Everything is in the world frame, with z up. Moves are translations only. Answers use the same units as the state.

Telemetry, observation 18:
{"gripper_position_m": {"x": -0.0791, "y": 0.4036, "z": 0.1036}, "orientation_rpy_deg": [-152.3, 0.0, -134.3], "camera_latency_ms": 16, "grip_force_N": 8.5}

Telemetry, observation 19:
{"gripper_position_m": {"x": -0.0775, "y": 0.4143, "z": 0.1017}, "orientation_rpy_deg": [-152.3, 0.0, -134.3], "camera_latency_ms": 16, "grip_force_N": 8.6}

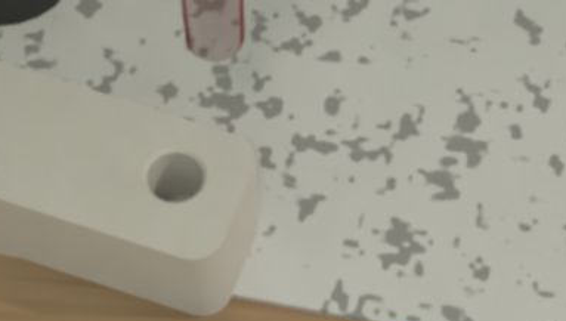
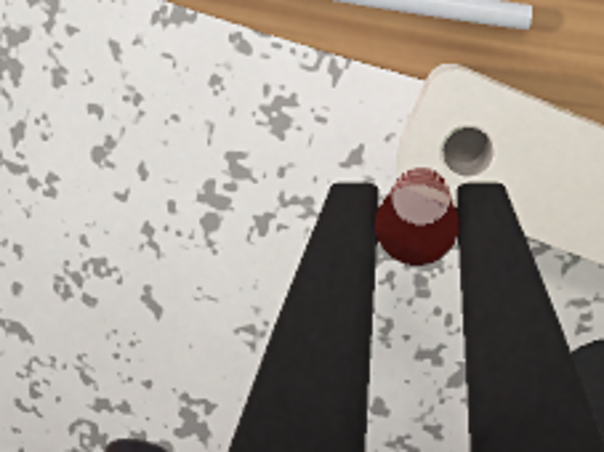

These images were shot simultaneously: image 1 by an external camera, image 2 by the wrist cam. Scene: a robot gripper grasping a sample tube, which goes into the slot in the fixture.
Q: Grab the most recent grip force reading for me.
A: 8.6 N
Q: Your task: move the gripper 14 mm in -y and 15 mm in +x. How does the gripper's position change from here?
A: {"x": 0.0150, "y": -0.0140, "z": 0.0000}
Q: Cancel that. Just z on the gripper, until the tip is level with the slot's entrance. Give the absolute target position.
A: {"x": -0.0775, "y": 0.4143, "z": 0.0589}
